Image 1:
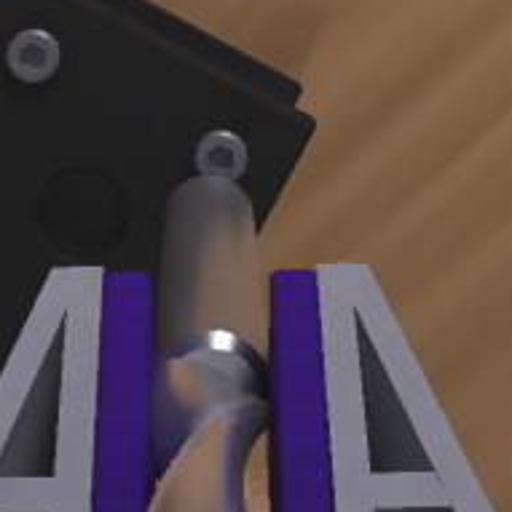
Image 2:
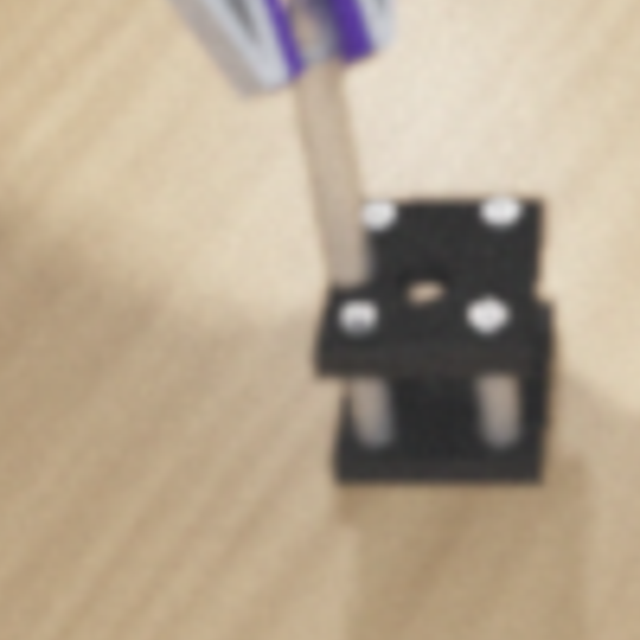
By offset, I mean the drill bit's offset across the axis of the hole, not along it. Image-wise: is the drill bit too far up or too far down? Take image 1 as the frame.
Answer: Too far up
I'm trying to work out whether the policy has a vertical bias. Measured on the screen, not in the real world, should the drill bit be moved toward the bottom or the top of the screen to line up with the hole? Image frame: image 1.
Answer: Bottom
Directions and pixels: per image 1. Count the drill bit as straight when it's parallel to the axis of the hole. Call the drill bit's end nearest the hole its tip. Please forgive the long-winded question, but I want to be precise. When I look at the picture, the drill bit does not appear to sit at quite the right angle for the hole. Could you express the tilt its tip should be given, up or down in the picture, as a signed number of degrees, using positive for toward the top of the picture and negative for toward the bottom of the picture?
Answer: -3°
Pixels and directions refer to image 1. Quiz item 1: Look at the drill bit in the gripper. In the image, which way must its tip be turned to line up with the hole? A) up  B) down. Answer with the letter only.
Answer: B
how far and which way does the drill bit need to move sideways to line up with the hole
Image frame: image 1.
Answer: 9.7 mm left
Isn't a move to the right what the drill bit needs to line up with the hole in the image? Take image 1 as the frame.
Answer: No
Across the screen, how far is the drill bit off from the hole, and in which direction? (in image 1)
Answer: 9.7 mm to the right
